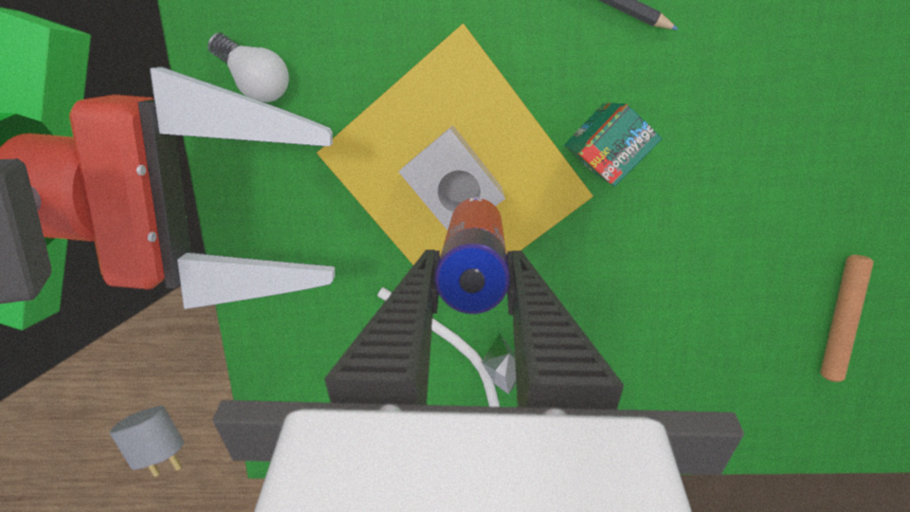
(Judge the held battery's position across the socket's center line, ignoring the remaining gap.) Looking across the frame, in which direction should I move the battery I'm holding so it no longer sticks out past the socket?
To the left.
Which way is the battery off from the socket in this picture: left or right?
right
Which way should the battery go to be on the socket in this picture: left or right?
left
